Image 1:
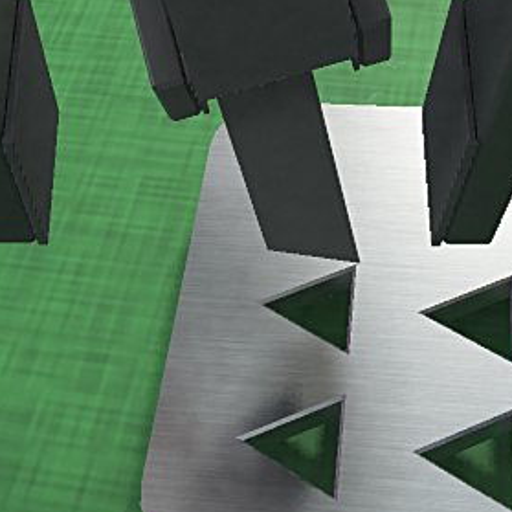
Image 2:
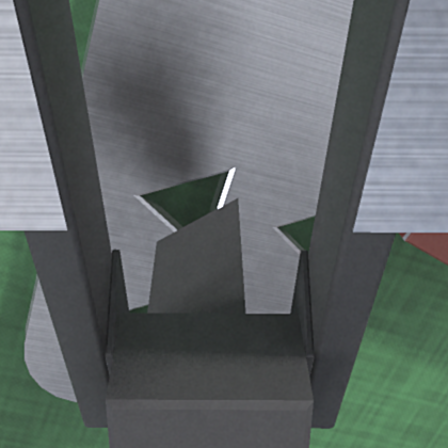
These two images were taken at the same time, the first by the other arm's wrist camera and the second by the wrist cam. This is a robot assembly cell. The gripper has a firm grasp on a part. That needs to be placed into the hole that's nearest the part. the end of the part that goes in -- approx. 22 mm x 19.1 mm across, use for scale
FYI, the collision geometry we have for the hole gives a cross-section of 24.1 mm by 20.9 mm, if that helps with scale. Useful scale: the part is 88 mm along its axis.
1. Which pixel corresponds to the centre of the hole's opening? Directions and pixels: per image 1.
(320, 306)

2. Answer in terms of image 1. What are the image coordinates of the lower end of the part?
(322, 238)

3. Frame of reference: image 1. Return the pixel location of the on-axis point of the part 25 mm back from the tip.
(301, 163)

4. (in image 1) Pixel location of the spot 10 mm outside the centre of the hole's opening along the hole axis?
(319, 280)

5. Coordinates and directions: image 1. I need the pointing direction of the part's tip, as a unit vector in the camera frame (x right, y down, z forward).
[0.22, 0.66, 0.72]

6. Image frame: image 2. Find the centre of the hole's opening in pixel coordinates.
(191, 208)

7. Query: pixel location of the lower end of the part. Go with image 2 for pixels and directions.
(210, 239)

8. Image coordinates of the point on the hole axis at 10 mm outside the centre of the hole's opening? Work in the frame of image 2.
(196, 225)

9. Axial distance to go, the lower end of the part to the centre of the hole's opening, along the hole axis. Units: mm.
22.5 mm

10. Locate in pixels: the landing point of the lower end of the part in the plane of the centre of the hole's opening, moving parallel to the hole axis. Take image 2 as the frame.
(197, 200)

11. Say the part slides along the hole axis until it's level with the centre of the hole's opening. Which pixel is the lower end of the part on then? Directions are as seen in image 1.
(324, 298)

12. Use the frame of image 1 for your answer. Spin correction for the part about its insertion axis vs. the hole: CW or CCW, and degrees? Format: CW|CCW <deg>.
CW 17

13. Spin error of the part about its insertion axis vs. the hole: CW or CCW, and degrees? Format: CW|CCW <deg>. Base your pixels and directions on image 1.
CCW 17

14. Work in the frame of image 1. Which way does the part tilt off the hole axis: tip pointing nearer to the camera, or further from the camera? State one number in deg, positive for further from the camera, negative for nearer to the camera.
0

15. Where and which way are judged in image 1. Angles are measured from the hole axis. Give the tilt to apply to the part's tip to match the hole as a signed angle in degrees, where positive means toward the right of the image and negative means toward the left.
-9°

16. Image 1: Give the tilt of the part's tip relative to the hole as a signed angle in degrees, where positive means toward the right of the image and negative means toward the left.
+9°

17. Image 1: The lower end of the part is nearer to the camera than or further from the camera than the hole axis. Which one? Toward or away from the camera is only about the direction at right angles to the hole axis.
further

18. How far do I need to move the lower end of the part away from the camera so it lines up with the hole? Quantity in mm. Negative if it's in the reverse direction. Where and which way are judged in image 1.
-2.3
